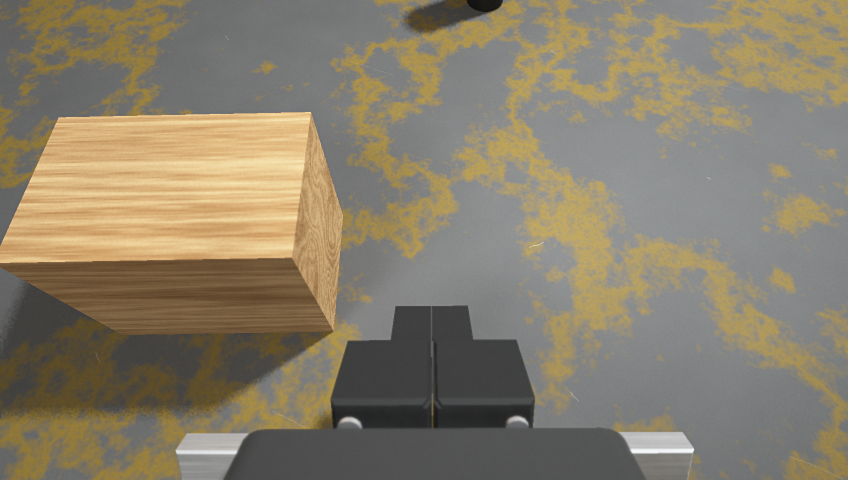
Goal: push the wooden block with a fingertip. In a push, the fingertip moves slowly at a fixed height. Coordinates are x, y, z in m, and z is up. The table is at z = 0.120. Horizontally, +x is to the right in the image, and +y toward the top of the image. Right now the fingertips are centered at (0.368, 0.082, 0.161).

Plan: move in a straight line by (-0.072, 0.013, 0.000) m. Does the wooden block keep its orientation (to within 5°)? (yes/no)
yes

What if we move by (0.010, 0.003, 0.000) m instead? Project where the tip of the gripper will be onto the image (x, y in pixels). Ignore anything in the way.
(463, 326)

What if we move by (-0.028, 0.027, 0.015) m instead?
(339, 237)
